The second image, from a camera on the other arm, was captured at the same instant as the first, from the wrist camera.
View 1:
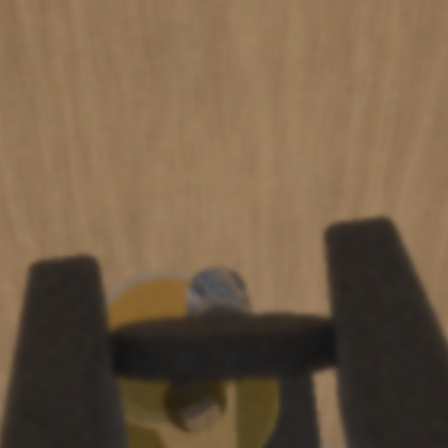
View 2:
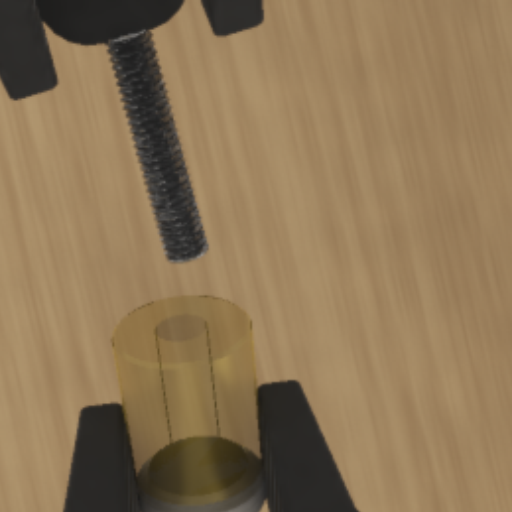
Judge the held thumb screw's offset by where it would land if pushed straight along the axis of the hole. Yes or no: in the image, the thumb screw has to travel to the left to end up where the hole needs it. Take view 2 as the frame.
Yes

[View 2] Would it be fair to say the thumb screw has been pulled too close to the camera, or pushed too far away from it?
pushed

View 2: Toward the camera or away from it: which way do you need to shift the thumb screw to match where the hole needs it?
Toward

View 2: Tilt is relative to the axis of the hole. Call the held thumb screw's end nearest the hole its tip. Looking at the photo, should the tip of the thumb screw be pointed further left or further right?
It should be pointed further left.

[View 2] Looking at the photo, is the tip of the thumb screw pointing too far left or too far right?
It's pointing too far right.

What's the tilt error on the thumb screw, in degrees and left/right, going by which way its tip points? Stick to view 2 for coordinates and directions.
8° right

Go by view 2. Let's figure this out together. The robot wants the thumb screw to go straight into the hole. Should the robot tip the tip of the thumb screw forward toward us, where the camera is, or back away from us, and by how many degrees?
Back away from us, 5 degrees.

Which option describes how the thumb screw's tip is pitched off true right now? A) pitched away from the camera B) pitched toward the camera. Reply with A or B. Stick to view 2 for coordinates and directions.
B
